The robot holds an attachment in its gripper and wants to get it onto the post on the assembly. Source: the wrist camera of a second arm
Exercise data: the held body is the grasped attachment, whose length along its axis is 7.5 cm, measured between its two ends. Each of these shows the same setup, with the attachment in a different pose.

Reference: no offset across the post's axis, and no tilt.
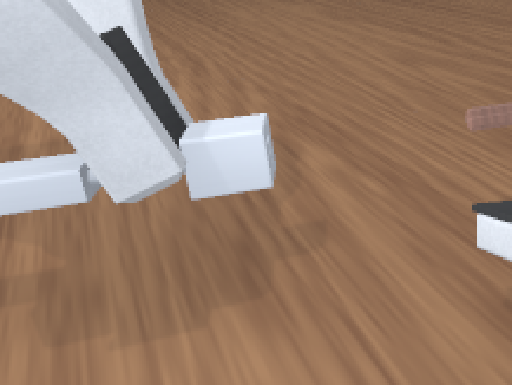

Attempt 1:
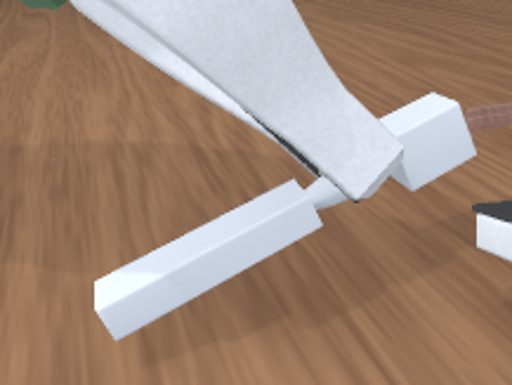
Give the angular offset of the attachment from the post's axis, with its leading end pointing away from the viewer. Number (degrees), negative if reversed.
11
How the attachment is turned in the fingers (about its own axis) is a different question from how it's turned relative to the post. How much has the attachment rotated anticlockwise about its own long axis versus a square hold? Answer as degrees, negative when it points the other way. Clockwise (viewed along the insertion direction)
-16
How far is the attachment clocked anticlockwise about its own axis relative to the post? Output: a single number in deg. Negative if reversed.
1
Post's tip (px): [466, 120]

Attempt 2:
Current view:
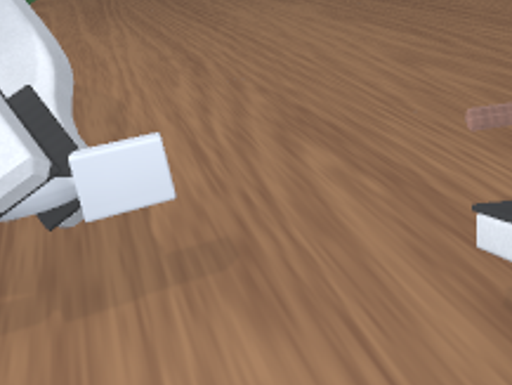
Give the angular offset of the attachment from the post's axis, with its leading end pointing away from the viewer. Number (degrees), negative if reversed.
14
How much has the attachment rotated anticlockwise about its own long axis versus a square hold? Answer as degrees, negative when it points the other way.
-25
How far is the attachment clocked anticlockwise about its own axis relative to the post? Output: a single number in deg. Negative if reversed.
11
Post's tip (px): [466, 120]

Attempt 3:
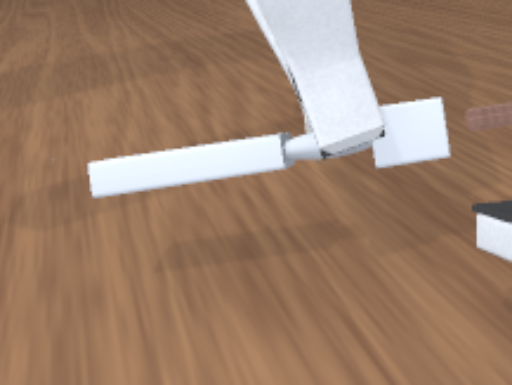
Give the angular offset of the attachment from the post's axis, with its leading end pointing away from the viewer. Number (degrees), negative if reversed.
-6
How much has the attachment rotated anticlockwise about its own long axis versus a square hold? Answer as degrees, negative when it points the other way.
-6
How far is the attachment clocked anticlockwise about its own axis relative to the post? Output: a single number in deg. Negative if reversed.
16
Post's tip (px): [466, 120]

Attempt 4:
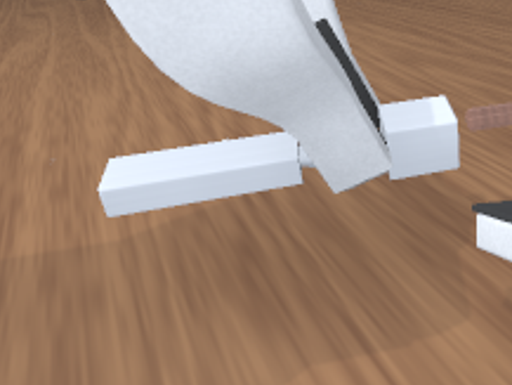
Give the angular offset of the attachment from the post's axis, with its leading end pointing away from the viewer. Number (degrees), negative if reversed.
1
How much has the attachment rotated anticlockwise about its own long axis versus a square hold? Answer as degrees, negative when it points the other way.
3
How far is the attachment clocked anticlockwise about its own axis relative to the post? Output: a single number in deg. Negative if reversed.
-12
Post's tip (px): [466, 120]
